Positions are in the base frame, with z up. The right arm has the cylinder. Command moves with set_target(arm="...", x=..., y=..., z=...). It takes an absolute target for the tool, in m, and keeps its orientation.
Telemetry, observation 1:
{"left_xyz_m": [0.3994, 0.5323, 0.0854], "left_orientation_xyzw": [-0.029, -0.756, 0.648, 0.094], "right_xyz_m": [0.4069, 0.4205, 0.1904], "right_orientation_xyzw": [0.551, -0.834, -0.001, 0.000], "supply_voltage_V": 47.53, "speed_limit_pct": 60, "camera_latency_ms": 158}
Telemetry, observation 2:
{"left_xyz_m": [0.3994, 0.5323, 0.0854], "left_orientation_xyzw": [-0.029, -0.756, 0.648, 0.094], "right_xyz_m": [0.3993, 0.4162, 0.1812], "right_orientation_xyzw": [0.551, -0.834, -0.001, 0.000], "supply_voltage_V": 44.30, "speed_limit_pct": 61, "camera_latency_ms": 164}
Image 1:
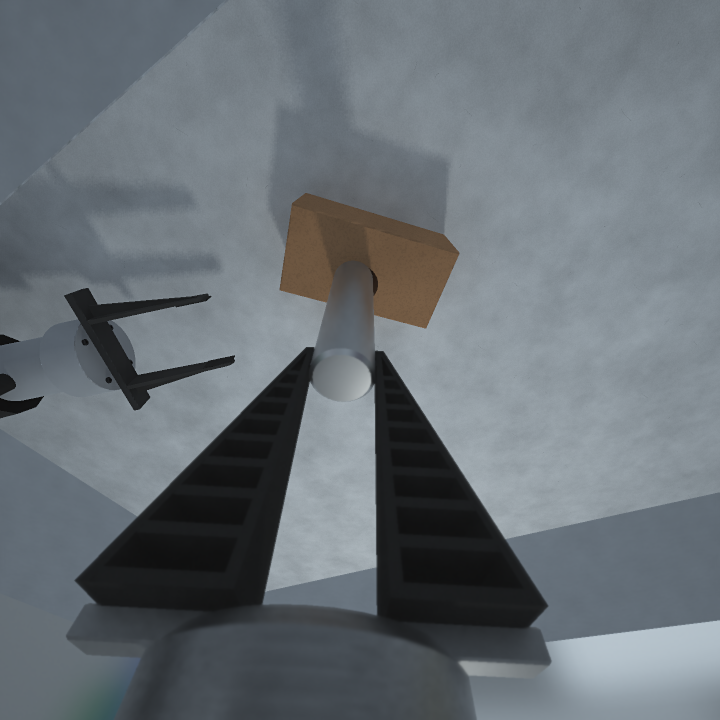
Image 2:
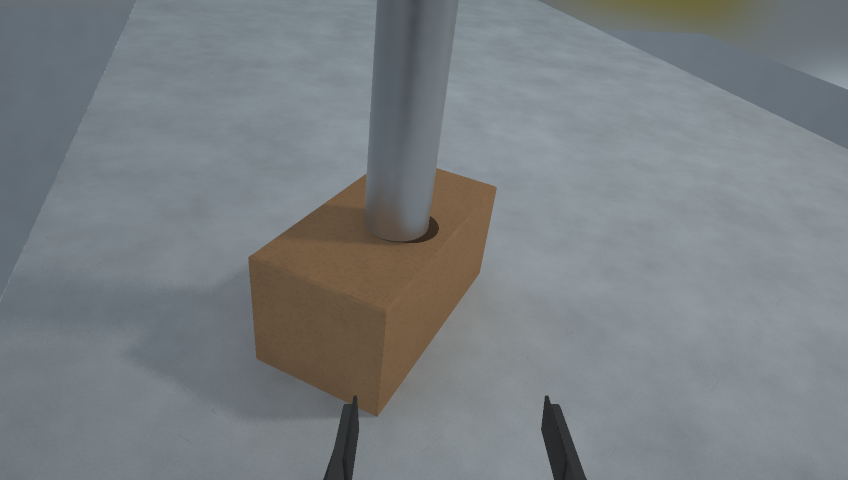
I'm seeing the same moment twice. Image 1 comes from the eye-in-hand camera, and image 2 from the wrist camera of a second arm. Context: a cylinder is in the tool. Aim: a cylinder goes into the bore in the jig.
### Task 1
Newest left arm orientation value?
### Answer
[-0.029, -0.756, 0.648, 0.094]

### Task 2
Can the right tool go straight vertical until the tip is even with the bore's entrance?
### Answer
set_target(arm="right", x=0.3993, y=0.4162, z=0.1807)
